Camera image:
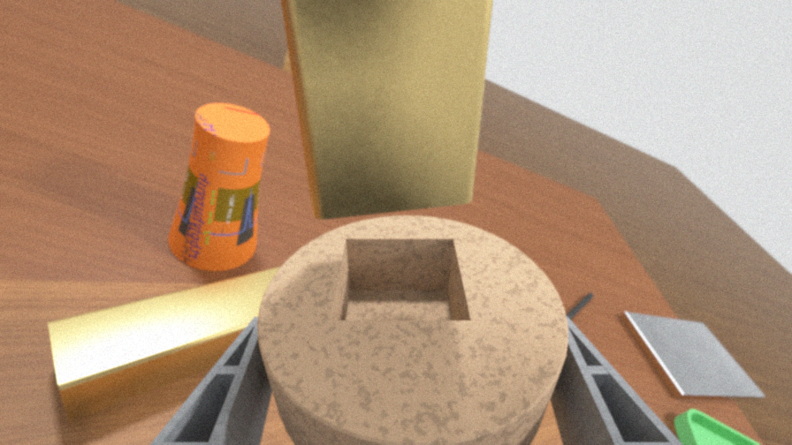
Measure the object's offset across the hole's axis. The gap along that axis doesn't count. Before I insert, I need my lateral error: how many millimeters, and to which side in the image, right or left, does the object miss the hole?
3.6 mm, left
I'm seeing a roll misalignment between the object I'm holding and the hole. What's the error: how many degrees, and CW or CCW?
11° CCW
